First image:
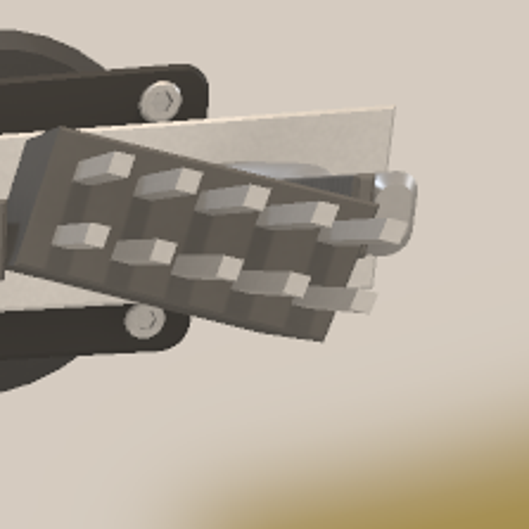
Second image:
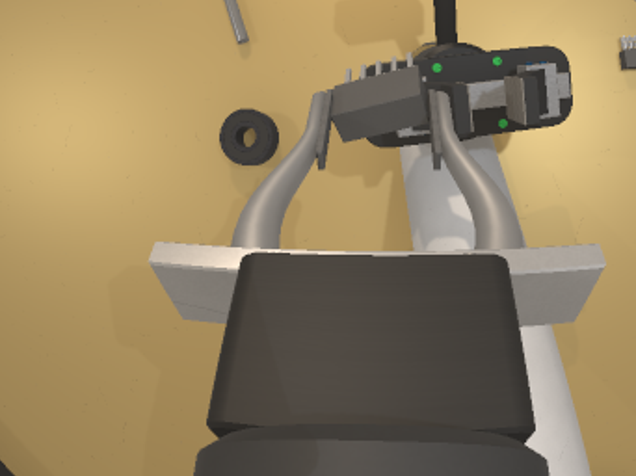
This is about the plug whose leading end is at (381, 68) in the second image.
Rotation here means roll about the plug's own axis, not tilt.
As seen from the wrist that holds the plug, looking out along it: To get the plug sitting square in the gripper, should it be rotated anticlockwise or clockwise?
clockwise

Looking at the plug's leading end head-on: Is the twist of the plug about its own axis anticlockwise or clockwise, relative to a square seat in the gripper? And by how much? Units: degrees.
clockwise, 17°

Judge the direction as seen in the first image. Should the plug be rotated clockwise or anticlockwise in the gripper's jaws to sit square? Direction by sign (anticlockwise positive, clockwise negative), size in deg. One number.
17

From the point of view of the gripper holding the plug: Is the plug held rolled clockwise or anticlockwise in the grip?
anticlockwise

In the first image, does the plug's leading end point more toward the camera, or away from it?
toward
